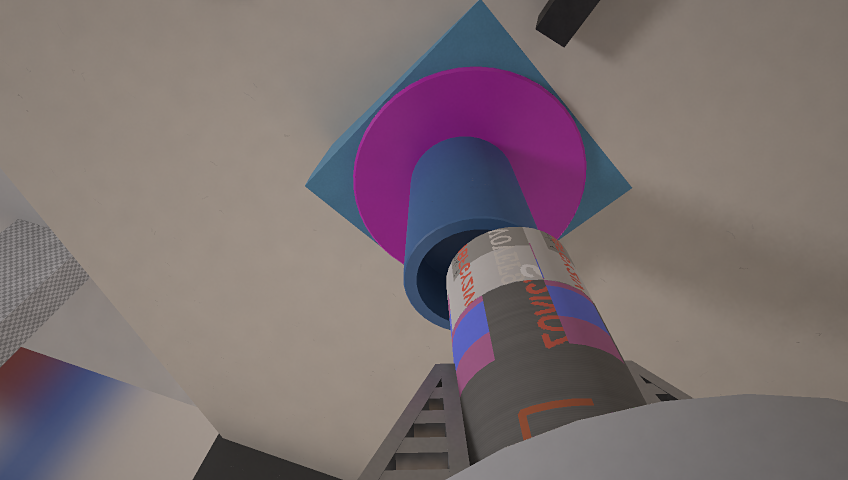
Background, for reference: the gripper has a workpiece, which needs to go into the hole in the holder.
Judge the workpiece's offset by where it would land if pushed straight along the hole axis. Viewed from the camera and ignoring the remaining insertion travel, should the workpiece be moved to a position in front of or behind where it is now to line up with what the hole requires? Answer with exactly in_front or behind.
behind
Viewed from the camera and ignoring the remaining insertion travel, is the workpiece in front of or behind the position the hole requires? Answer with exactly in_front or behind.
in_front
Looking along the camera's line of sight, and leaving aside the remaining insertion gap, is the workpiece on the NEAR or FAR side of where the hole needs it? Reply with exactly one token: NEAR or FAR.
NEAR
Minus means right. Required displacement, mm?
8.4 mm
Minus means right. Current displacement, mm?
-8.4 mm
